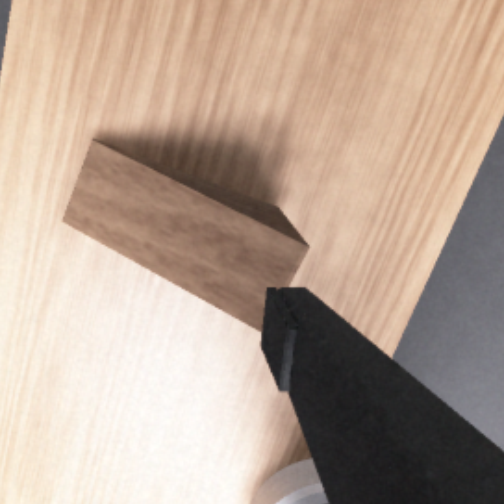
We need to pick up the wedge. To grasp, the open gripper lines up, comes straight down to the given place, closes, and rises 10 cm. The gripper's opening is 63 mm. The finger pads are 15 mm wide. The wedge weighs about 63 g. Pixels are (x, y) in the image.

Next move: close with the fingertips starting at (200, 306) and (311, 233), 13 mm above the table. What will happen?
It slips out as the fingers close.
